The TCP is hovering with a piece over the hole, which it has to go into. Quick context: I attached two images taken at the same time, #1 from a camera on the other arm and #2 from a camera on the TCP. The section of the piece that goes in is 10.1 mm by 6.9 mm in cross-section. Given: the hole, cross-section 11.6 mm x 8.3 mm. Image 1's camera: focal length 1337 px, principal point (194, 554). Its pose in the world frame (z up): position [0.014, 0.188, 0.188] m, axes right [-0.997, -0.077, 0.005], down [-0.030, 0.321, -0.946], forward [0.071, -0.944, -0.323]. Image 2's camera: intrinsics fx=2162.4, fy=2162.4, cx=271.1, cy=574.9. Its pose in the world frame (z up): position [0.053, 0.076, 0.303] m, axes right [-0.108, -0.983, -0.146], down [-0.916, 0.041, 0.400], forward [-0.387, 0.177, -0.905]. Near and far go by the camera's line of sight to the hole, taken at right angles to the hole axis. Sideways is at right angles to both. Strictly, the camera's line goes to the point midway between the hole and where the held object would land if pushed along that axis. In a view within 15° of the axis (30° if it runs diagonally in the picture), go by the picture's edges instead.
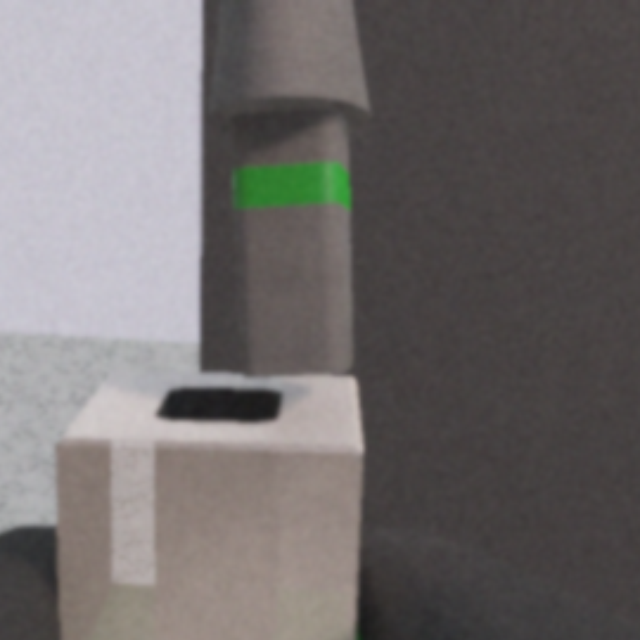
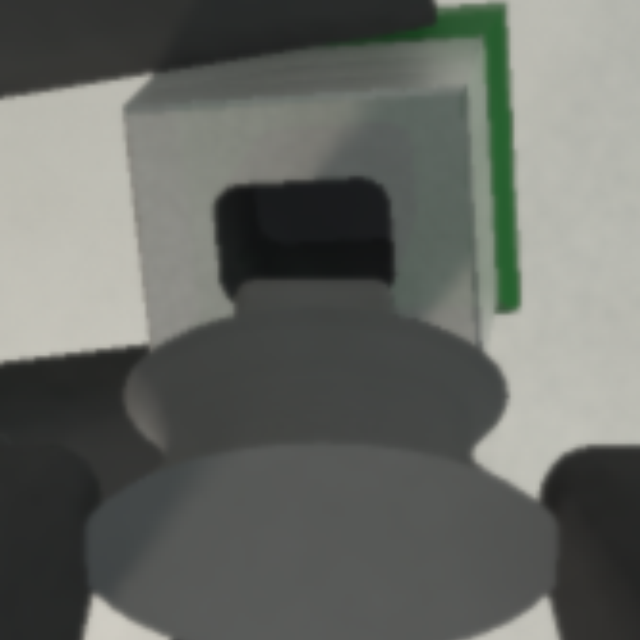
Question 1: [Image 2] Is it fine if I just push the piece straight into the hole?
No. Tilt the piece's back end 5° left and 7° farther from the camera, pivoting on its tip. Turn it 5° counterclockwise, as seen from its back end. Move the piece 3.0 mm left and 4.3 mm closer to the camera. Then guide it straight in.
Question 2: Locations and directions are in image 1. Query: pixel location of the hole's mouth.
(221, 403)
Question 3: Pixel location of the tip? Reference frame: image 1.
(298, 372)
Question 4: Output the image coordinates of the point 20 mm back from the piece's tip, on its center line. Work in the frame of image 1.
(289, 63)
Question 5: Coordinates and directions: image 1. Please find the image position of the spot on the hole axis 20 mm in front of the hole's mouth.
(224, 94)
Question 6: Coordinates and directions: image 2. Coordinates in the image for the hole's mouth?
(304, 243)
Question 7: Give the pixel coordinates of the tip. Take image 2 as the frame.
(314, 331)
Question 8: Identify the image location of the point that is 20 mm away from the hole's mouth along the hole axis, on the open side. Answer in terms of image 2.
(257, 336)
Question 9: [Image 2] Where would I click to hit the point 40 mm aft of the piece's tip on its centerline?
(320, 523)
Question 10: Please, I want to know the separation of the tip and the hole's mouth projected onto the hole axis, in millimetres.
2.2 mm
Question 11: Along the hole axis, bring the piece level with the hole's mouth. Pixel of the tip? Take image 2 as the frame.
(318, 321)
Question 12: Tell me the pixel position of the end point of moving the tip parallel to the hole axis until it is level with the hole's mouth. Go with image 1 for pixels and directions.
(297, 404)
